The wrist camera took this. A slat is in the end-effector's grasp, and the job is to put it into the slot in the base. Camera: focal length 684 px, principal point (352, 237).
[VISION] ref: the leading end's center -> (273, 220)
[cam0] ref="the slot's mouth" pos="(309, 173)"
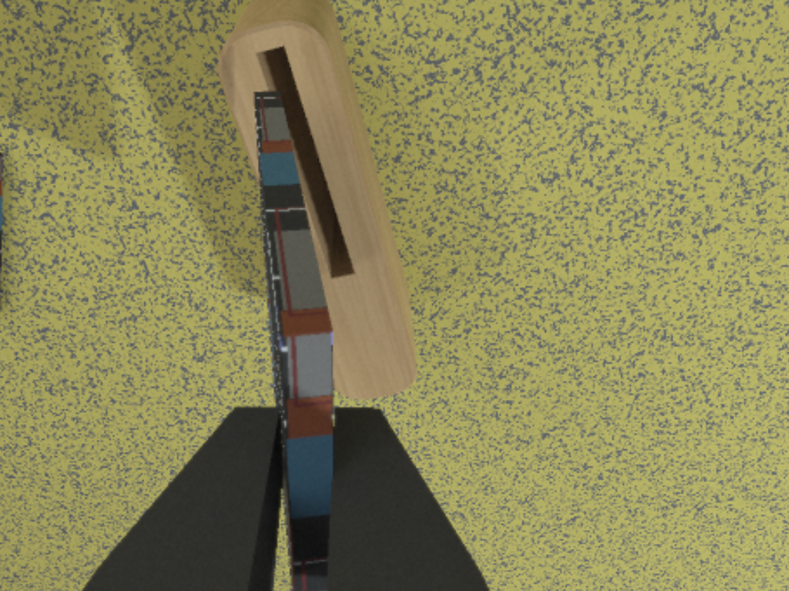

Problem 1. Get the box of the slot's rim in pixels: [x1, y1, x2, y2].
[256, 46, 354, 278]
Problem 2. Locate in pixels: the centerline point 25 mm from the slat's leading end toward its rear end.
(279, 269)
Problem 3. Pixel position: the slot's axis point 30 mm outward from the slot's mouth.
(302, 229)
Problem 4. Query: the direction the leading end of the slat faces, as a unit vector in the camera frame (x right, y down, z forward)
[-0.16, -0.47, 0.87]
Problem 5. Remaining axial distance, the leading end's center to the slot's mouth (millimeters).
14 mm
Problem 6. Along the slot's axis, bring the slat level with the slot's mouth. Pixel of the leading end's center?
(279, 195)
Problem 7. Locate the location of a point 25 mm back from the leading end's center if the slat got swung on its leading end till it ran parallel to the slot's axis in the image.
(262, 274)
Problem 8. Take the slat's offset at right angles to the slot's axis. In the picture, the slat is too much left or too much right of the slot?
Too much left
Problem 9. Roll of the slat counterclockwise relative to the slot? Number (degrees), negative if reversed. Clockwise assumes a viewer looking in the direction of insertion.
-15
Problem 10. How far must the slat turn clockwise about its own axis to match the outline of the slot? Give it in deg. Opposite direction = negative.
-15
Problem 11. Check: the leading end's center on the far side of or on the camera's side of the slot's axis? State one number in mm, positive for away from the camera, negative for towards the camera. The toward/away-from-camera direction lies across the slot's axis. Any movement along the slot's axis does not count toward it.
8
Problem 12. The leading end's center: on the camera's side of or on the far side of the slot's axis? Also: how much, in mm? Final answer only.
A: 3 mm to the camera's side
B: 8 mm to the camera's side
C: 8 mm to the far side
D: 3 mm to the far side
C
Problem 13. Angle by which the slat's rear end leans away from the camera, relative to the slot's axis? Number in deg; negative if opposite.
-4
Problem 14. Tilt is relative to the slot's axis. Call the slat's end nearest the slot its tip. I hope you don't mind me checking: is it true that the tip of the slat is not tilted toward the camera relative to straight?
Yes
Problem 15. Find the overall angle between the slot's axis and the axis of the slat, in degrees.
10
